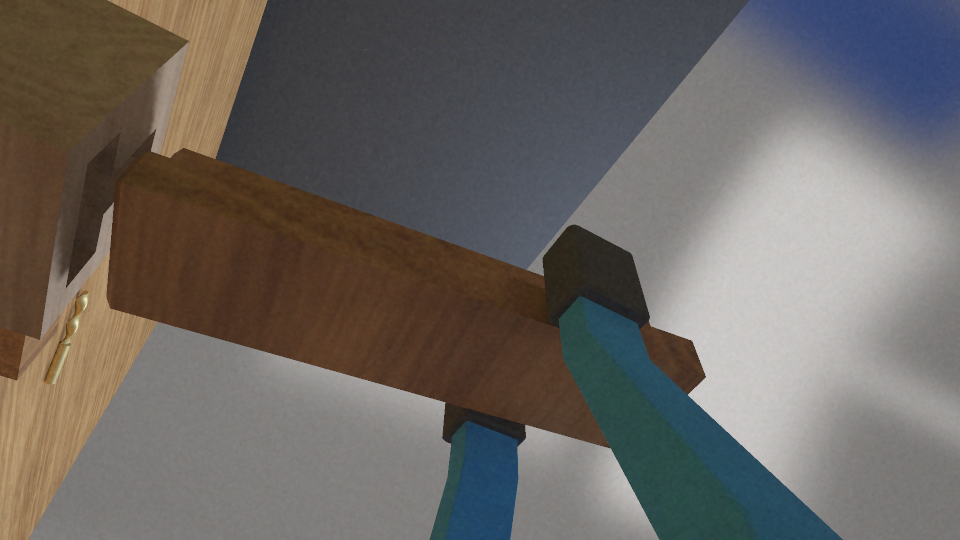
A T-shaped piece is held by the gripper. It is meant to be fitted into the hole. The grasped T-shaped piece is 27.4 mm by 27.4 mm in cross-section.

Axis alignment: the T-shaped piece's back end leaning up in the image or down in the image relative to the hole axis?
Up
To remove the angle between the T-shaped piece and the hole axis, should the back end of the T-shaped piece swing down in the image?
Yes
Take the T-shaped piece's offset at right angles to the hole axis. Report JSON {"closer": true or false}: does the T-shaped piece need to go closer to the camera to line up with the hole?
{"closer": false}
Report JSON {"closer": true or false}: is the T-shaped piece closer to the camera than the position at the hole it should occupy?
{"closer": true}
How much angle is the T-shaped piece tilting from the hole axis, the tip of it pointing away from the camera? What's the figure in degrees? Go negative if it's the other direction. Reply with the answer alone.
3.4
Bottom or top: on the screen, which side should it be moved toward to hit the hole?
top
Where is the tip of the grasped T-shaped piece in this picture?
(144, 201)
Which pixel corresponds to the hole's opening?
(117, 184)
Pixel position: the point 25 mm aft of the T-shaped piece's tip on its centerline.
(285, 247)
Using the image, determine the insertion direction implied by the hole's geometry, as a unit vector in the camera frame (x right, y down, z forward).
[-0.87, -0.39, -0.31]
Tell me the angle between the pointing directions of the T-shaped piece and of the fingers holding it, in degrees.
92.0
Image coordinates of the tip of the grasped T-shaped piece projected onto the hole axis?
(147, 196)
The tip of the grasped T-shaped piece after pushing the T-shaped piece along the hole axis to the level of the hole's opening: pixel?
(113, 188)
